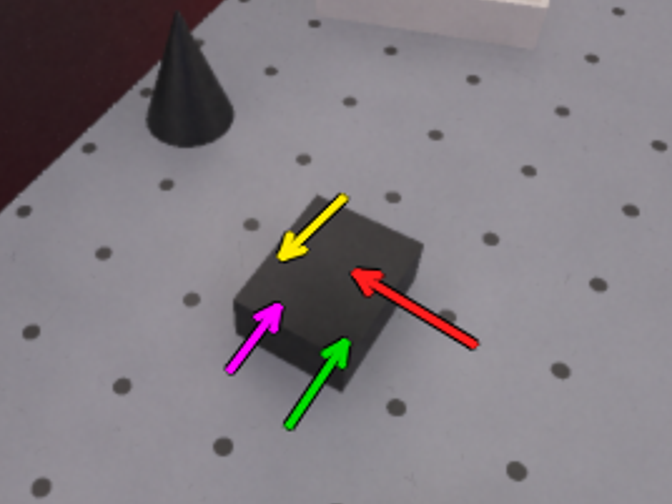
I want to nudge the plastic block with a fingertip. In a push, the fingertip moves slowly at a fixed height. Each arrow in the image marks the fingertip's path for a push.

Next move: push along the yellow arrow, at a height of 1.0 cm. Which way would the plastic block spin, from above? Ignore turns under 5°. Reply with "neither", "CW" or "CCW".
CCW
